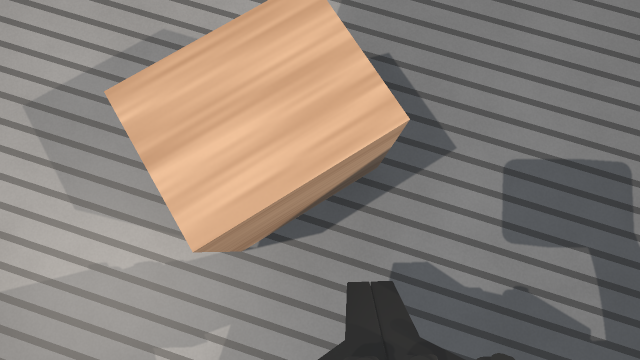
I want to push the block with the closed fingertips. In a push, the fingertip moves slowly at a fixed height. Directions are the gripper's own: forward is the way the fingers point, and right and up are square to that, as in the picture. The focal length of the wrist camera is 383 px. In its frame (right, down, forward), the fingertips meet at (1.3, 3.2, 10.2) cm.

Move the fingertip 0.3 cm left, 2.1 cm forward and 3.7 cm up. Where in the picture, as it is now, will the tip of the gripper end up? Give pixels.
(349, 145)

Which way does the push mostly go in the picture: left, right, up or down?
up

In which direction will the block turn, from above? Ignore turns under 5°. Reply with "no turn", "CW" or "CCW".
CCW
